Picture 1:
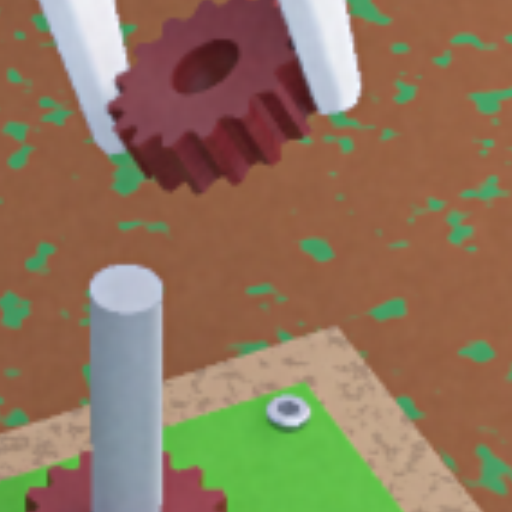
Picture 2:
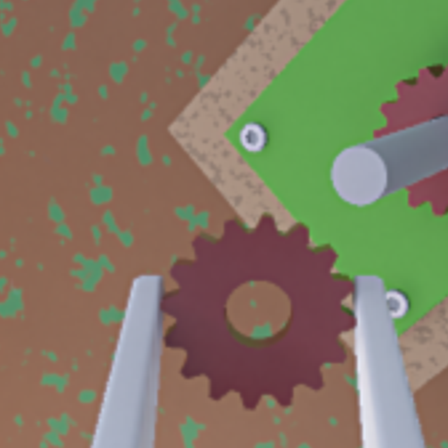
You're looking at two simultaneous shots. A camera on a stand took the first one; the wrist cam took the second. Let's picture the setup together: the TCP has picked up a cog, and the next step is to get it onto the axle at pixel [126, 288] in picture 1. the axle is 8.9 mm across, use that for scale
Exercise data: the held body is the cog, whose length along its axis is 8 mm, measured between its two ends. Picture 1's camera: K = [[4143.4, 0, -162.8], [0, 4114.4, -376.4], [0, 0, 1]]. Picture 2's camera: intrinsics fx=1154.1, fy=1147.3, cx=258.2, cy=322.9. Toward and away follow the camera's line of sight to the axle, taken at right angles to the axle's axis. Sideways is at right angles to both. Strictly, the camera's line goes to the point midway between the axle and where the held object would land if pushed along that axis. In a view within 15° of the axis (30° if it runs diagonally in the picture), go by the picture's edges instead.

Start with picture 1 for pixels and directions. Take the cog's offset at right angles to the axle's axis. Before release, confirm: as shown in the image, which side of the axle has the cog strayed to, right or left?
Right
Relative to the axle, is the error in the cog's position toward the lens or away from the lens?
Away from the lens
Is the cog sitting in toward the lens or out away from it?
out
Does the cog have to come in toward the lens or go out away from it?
in
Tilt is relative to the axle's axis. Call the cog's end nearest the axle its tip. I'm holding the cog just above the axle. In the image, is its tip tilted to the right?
Yes
